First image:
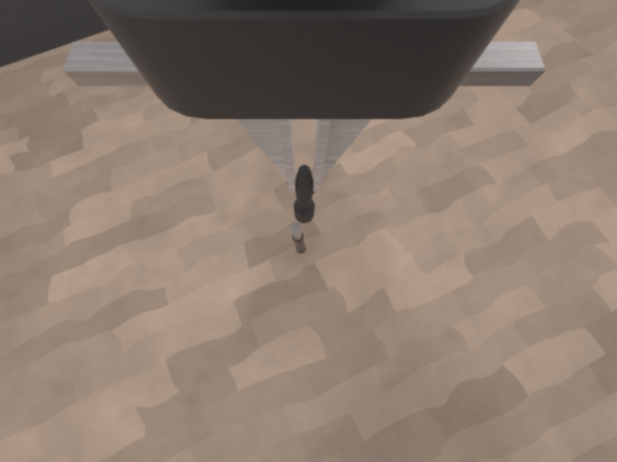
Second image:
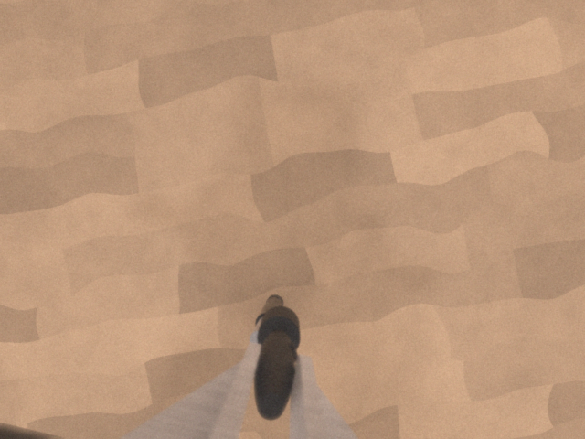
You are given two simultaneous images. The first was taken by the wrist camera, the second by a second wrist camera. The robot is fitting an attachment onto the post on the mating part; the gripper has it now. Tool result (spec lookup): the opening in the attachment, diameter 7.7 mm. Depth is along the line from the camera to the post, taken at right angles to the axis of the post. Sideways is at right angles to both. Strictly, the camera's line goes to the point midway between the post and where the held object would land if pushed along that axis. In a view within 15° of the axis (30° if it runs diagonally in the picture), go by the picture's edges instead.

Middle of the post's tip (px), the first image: (295, 226)
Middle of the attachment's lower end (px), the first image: (304, 214)
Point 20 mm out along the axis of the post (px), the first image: (293, 217)
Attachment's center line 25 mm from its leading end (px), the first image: (304, 201)
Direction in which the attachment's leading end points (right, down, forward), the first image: [0.00, 0.29, 0.96]
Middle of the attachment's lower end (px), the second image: (280, 325)
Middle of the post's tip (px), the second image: (258, 340)
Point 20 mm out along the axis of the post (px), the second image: (251, 356)
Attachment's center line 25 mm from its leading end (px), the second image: (277, 346)
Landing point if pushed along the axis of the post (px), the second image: (280, 323)
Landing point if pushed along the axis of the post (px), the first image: (304, 215)

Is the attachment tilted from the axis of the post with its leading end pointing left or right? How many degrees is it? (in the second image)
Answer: Left, 3°

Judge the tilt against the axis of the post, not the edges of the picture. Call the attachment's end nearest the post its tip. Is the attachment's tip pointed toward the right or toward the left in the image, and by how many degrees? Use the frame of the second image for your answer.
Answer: Toward the left, 3°

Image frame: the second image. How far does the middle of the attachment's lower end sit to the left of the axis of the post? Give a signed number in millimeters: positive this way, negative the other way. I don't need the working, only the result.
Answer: -5.8

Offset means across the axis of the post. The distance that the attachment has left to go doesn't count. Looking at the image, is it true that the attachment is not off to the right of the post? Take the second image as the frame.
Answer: No

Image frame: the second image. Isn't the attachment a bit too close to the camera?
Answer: Yes

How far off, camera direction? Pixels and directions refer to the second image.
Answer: 9.4 mm too close to the camera.

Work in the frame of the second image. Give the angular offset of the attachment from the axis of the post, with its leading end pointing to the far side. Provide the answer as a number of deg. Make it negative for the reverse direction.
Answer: 0
